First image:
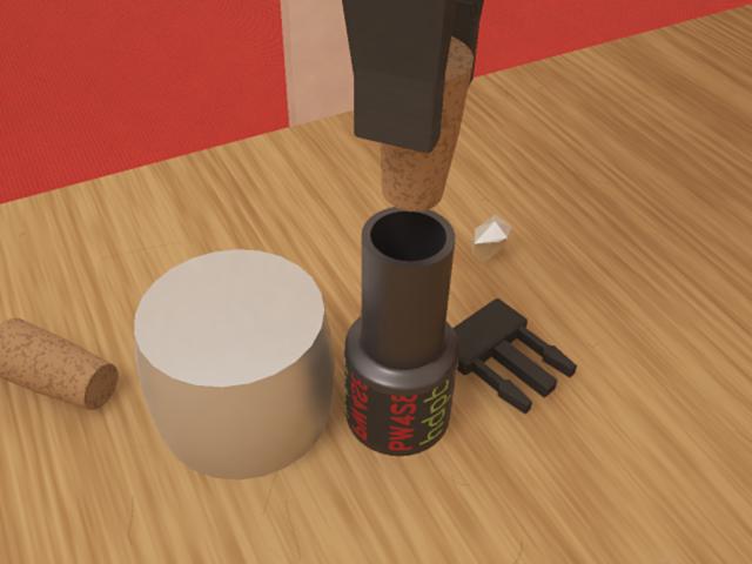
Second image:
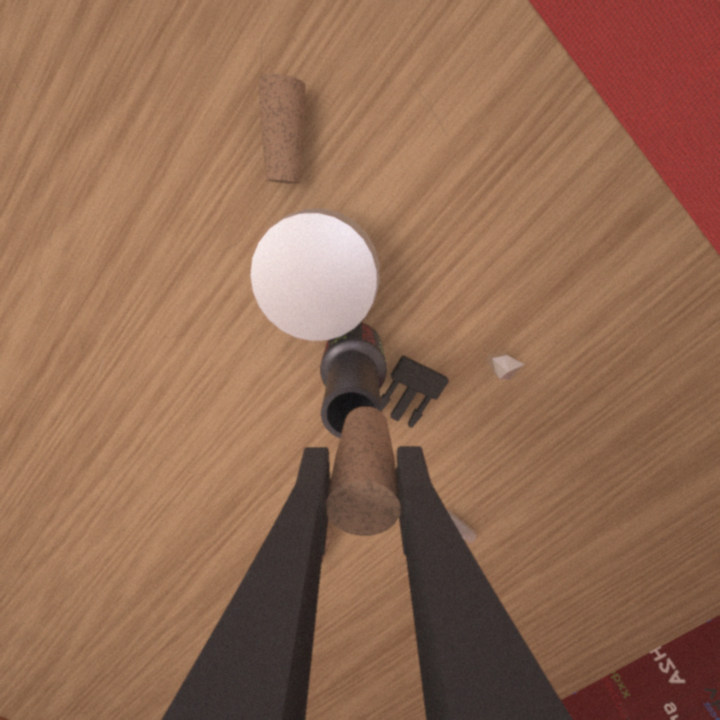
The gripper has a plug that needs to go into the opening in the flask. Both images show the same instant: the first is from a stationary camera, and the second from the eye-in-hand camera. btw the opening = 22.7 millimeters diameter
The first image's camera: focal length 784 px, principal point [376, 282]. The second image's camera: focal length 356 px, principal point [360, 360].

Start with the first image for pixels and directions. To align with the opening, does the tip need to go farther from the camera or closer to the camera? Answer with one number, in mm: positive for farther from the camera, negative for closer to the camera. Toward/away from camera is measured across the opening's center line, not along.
-6.7
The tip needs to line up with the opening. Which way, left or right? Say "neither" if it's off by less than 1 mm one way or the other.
neither
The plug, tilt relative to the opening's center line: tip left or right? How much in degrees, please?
left, 2°
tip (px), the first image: [412, 190]
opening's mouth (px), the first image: [408, 235]
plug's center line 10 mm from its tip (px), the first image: [415, 163]
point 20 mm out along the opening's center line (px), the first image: [411, 180]
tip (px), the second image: [366, 424]
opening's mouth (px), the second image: [351, 414]
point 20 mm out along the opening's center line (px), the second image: [350, 439]
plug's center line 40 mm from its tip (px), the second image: [363, 497]
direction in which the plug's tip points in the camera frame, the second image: [0.04, -0.41, 0.91]
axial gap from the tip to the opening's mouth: 11.4 mm
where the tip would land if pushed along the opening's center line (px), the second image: [365, 411]
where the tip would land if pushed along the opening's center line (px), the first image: [410, 220]
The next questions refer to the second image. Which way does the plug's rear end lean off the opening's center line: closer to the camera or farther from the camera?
farther
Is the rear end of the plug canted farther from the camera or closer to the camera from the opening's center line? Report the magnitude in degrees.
farther, 3°
